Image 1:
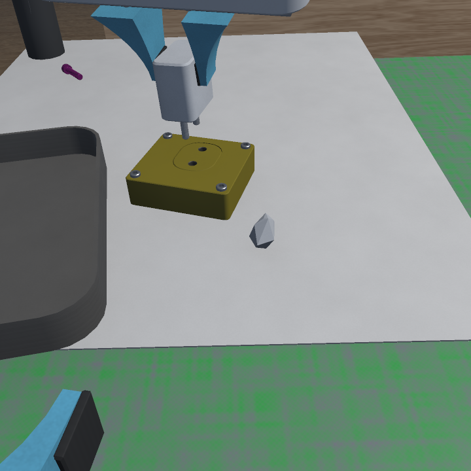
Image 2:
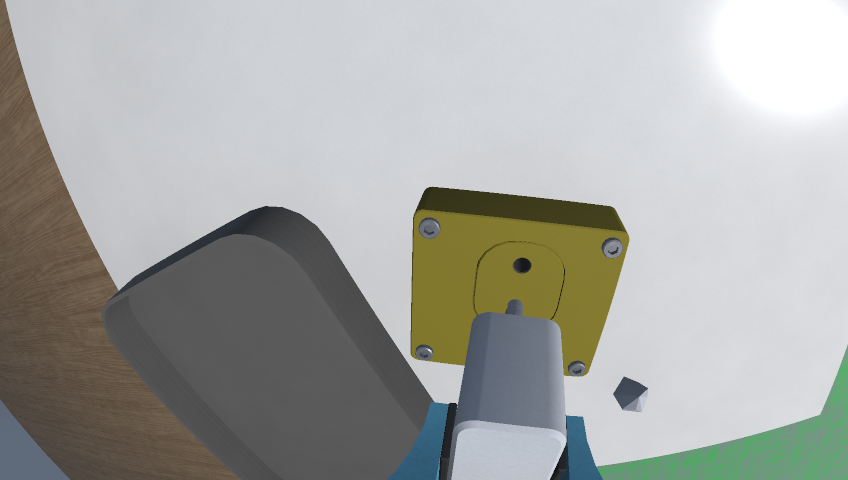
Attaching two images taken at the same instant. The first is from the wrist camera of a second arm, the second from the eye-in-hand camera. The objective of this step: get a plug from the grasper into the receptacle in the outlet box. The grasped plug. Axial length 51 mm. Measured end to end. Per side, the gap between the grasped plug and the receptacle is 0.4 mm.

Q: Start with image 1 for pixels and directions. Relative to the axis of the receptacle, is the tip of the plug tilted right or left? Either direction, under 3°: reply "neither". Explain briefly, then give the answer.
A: Tip at (191, 130)
50 mm back along its center line: (181, 53)
If it were straight, that would be at (184, 52)
The difference has a component of 3.0 px left
At about 1.74 px/mm, that's 3.0 / 1.74 = 1.7 mm
Its back end leans asin(1.7 / 50) = 2° that way, so its tip points right
Answer: neither

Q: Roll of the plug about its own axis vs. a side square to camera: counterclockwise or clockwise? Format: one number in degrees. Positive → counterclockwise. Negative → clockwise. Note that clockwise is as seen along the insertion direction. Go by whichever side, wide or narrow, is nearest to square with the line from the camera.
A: -25
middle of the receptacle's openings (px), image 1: (197, 156)
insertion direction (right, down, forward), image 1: [0.03, 0.77, 0.64]
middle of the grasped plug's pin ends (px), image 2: (510, 329)
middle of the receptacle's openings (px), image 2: (517, 290)
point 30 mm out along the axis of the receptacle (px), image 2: (518, 351)
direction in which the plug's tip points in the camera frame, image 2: [0.18, -0.50, 0.85]
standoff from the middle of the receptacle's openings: 19.0 mm
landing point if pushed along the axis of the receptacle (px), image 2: (510, 293)
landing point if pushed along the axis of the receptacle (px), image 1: (193, 156)
